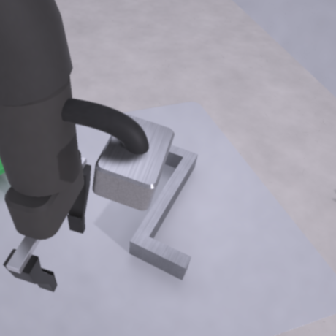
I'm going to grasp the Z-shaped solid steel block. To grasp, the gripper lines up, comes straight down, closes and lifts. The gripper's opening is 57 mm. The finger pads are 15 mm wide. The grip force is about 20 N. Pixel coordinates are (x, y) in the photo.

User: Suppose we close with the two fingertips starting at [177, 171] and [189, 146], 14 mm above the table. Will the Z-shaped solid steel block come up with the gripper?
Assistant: No
